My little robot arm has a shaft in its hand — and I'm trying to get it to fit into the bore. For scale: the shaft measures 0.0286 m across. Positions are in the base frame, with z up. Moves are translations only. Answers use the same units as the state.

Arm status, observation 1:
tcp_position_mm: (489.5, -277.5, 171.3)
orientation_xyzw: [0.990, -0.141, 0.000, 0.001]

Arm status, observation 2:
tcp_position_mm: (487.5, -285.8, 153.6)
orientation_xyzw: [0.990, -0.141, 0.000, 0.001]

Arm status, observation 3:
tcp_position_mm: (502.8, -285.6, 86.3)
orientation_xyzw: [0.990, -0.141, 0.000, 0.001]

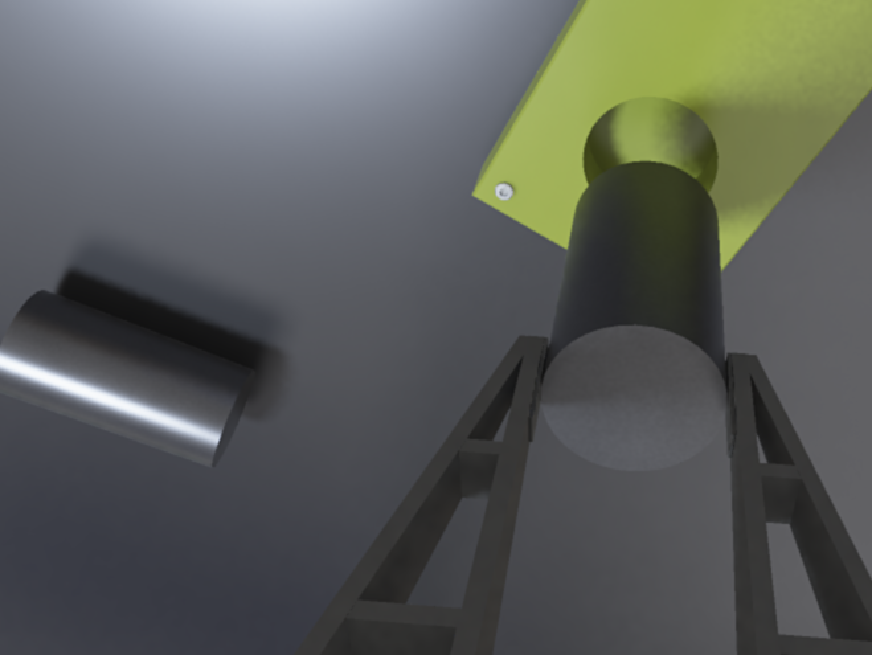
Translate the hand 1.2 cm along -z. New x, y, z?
(502.8, -285.6, 74.3)
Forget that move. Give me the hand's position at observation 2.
(487.5, -285.8, 153.6)
